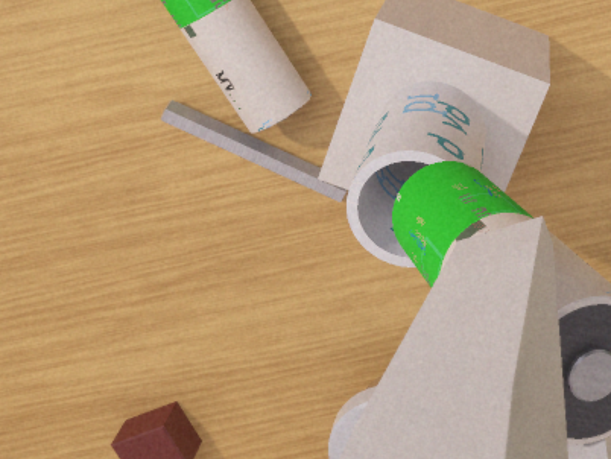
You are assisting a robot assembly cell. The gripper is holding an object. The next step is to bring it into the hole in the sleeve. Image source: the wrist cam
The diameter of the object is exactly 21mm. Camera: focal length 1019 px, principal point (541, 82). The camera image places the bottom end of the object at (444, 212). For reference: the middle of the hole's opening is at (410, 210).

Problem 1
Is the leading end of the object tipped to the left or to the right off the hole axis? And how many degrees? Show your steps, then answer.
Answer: Leading end at (444, 212)
50 mm back along its center line: (537, 313)
If it were straight, that would be at (414, 362)
The difference has a component of 108.0 px to the right
At about 6.69 px/mm, that's 108.0 / 6.69 = 16.1 mm
Its back end leans asin(16.1 / 50) = 19° that way, so its leading end points to the left
Final answer: left, 19°
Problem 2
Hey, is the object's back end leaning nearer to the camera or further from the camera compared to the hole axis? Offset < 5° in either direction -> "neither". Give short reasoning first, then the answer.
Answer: Leading end at (444, 212)
50 mm back along its center line: (537, 313)
If it were straight, that would be at (414, 362)
The difference has a component of 60.2 px nearer to the camera
At about 5.82 px/mm, that's 60.2 / 5.82 = 10.3 mm
Its back end leans asin(10.3 / 50) = 12° that way, so its leading end points further from the camera
Final answer: nearer
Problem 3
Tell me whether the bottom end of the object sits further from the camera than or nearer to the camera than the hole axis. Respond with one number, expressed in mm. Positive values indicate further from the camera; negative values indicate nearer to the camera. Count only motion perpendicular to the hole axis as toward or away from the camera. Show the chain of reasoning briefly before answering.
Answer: Leading end at (444, 212), hole at (410, 210)
Gap along the axis ≈ 24.6 mm
Pushed straight in, it lands at (454, 162)
Its miss has a component of 56.6 px nearer to the camera
Scale that way ≈ 4.15 px/mm
Offset = 56.6 / 4.15 = 13.6 mm
Final answer: -13.6
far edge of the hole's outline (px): (400, 256)
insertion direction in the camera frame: [0.00, -0.32, 0.95]
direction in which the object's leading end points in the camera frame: [-0.36, -0.18, 0.91]
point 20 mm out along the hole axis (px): (399, 253)
